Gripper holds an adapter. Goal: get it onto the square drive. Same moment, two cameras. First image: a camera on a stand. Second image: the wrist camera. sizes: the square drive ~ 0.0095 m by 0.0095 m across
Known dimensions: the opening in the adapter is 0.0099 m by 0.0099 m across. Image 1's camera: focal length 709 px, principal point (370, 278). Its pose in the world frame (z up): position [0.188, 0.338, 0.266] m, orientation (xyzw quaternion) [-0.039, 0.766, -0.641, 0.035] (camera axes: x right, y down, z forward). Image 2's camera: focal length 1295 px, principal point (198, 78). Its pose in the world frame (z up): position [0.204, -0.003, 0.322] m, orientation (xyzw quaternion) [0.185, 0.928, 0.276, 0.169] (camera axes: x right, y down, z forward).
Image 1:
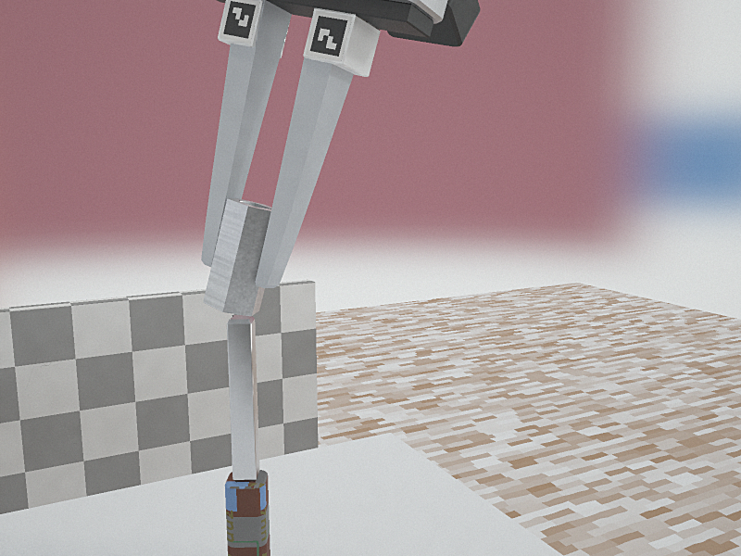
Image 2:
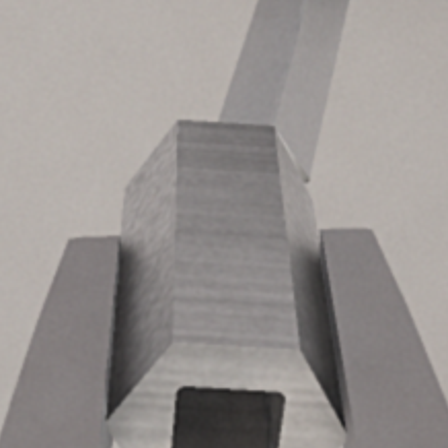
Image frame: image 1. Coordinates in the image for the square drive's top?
(240, 317)
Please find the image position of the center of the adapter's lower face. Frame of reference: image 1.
(231, 307)
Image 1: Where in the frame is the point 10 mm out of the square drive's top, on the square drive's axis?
(239, 291)
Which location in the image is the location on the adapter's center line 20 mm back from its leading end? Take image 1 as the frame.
(243, 257)
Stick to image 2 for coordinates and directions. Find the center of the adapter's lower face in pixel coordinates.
(218, 192)
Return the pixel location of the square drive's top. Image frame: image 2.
(256, 173)
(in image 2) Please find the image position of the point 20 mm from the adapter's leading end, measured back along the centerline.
(222, 294)
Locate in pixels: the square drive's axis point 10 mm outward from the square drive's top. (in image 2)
(240, 228)
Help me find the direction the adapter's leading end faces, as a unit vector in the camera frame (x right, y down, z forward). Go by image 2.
[0.00, -0.46, 0.89]
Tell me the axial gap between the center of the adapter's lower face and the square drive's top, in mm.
3.6
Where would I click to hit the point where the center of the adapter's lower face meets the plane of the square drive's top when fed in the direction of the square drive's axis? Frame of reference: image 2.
(224, 173)
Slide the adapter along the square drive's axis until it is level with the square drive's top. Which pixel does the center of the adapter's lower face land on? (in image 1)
(231, 316)
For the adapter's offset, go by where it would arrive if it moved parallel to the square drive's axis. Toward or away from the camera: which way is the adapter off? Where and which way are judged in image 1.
Away from the camera
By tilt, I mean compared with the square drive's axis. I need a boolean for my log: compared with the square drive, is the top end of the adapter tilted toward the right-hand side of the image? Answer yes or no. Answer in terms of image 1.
yes
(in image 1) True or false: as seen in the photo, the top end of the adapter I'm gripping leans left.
False
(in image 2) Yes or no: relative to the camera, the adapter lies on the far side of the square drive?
Yes
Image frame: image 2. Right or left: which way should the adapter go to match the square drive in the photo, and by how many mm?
Right, 3.7 mm
